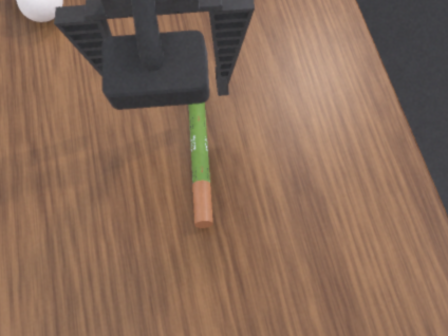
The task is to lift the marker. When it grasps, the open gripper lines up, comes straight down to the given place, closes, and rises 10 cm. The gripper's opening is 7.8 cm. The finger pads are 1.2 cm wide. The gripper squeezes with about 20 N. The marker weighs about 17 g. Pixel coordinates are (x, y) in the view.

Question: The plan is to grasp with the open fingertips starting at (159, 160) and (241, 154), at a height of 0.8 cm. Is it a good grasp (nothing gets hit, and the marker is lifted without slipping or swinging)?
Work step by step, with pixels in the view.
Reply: Way in: clear.
The fingers overlap it by 0.8 cm from their tips.
Width at the pads: 1.5 cm
Once gripped, the pads press on it about 5° from head-on.
Weight: about 17 g
Center of mass: (199, 156), 0.1 cm horizontally from the middle of where it's gripped
The pads can hold that.
Answer: Yes.
